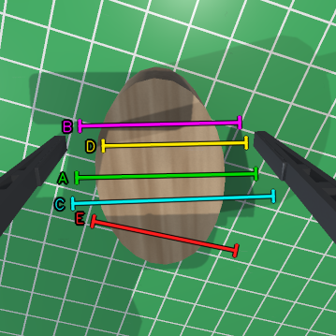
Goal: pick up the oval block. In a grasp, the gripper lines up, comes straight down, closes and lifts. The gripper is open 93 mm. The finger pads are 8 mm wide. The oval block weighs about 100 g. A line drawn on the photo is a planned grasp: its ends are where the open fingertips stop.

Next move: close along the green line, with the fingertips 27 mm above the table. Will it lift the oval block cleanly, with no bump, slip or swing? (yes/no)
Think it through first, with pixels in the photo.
Open fingertips: (76, 177) and (255, 173)
Way in: clear.
The fingers overlap it by 3 mm from their tips.
Width at the pads: 65 mm
Once gripped, the pads press on it head-on.
Weight: about 100 g
Center of mass: (160, 164), 1 mm horizontally from the middle of where it's gripped
The pads can hold that.
Answer: yes
